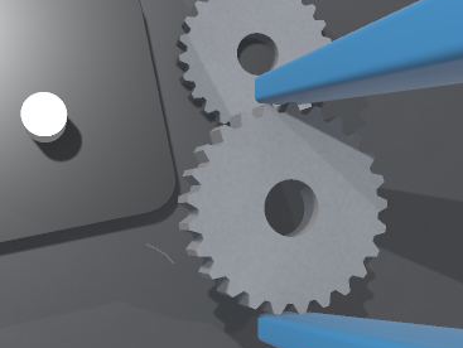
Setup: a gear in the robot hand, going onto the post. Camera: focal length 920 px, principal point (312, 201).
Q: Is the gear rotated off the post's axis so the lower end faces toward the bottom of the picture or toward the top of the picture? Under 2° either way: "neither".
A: neither
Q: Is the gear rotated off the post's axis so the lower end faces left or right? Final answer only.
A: left
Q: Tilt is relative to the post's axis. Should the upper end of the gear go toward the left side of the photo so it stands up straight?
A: Yes
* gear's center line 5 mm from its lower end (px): (287, 208)
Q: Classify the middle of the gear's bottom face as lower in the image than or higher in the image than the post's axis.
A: lower
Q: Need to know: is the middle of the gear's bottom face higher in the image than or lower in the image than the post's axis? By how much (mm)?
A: 19.8 mm lower
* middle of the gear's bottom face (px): (278, 208)
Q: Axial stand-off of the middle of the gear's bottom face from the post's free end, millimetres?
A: Can't tell exactly when looking along the axis: about 25 to 46 mm. A side view would settle it.
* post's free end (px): (44, 114)
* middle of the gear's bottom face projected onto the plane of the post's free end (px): (245, 208)
